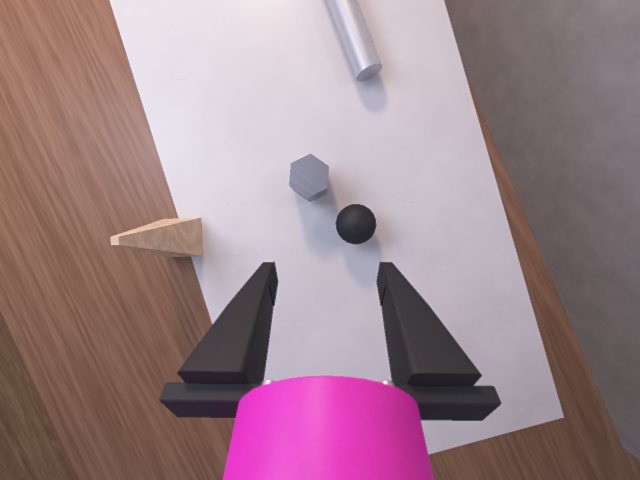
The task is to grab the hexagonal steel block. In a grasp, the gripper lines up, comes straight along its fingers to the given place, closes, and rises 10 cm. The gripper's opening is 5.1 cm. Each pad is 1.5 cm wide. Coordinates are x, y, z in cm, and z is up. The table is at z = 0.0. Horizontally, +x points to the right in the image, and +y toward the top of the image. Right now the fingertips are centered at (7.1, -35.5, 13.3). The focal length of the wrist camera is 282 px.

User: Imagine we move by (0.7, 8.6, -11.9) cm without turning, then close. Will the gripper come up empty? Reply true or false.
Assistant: true

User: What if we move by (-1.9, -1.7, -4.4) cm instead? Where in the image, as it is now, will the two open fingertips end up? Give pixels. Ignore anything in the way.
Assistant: (260, 287) and (336, 288)

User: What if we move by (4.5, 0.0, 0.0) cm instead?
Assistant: (366, 272) and (469, 272)

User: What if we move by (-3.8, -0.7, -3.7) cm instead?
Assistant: (228, 274) and (307, 274)

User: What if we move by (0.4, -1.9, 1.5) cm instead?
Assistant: (279, 318) and (391, 319)
